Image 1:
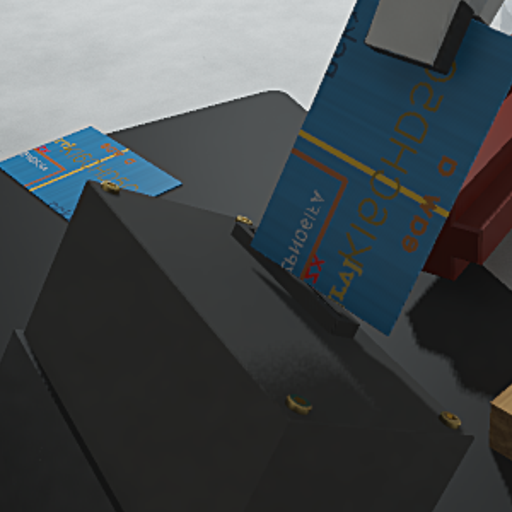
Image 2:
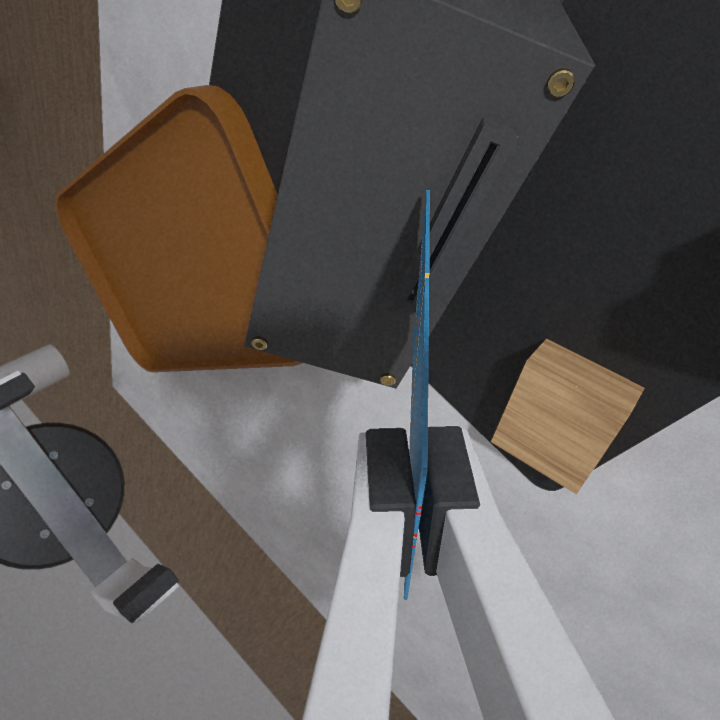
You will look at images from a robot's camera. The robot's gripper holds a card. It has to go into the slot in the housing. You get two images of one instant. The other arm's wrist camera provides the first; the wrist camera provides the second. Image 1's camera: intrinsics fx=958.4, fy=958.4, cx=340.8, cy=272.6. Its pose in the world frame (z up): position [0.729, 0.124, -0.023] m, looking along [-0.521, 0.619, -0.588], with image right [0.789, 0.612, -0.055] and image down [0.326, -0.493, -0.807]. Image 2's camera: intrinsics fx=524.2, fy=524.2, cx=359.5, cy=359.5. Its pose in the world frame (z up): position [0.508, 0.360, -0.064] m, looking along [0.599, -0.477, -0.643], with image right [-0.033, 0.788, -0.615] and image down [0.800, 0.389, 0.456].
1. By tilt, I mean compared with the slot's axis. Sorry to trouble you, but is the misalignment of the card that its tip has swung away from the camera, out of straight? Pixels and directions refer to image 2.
Yes

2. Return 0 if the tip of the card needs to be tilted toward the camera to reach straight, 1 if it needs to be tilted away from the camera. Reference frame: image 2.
0

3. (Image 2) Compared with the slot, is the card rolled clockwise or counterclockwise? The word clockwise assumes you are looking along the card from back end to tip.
counterclockwise

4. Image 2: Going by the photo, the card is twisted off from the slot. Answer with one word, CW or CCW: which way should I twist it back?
CW

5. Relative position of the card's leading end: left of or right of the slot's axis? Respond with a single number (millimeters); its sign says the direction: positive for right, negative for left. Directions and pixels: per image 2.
-8

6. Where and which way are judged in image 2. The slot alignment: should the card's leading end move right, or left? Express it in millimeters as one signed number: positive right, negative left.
8

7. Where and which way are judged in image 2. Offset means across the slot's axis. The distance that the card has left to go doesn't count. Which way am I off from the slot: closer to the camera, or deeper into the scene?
Deeper into the scene.

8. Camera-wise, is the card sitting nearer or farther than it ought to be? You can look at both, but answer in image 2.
farther

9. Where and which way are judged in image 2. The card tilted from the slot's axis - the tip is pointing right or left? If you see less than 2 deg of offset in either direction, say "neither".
neither
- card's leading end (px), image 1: (316,289)
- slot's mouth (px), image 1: (294,269)
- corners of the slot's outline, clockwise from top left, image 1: (250,229), (255,230), (344,315), (339,314)
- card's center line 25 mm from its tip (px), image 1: (351,211)
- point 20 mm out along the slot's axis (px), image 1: (323,211)
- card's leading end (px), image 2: (420,272)
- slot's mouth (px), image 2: (446,234)
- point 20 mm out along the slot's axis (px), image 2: (447,279)
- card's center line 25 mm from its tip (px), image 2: (419,328)
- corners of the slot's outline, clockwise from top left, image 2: (489,145), (496,148), (413,301), (408,299)
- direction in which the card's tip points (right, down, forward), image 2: [0.10, -0.72, 0.69]
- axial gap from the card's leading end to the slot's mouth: 1 mm
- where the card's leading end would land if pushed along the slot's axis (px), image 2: (420,270)
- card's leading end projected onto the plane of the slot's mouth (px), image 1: (314,292)

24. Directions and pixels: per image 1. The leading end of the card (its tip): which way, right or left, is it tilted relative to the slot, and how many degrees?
Right, 2°
